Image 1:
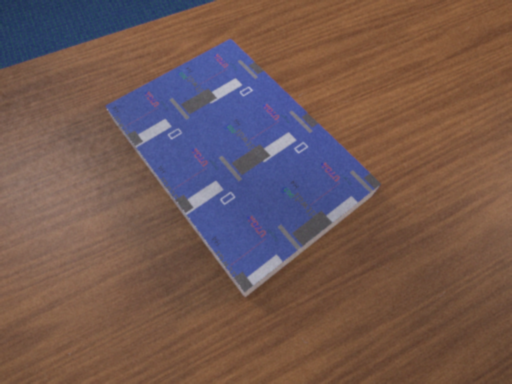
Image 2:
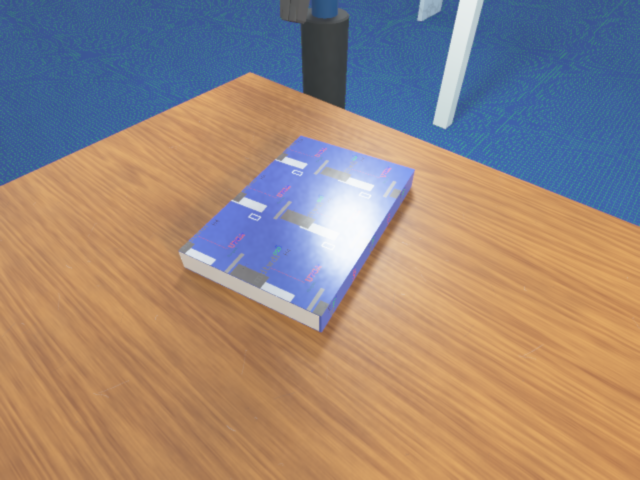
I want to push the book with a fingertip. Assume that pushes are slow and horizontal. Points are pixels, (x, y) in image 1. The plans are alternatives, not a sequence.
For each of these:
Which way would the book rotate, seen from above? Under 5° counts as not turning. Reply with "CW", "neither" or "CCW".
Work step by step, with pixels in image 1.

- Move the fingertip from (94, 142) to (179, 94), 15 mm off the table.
Center of mass: (236, 150)
Looking along the push, its line passes 76 mm left of the center of mass.
Pushing on the left turns it clockwise.
Answer: CW

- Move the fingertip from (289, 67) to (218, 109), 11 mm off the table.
Center of mass: (236, 150)
Looking along the push, its line passes 44 mm right of the center of mass.
Pushing on the right turns it counterclockwise.
Answer: CCW

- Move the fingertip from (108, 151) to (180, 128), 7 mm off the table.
Center of mass: (236, 150)
Looking along the push, its line passes 42 mm left of the center of mass.
Pushing on the left turns it clockwise.
Answer: CW

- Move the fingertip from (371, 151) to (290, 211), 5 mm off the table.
Center of mass: (236, 150)
Looking along the push, its line passes 69 mm left of the center of mass.
Pushing on the left turns it clockwise.
Answer: CW

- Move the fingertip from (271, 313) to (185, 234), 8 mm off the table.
Center of mass: (236, 150)
Looking along the push, its line passes 80 mm left of the center of mass.
Pushing on the left turns it clockwise.
Answer: CW

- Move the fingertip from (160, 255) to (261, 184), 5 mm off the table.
Center of mass: (236, 150)
Looking along the push, its line passes 36 mm right of the center of mass.
Pushing on the right turns it counterclockwise.
Answer: CCW

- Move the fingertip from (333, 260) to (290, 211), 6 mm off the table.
Center of mass: (236, 150)
Looking along the push, its line passes 1 mm right of the center of mass.
That leaves almost no lever to turn it.
Answer: neither

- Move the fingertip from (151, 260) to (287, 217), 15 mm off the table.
Center of mass: (236, 150)
Looking along the push, its line passes 72 mm right of the center of mass.
Pushing on the right turns it counterclockwise.
Answer: CCW
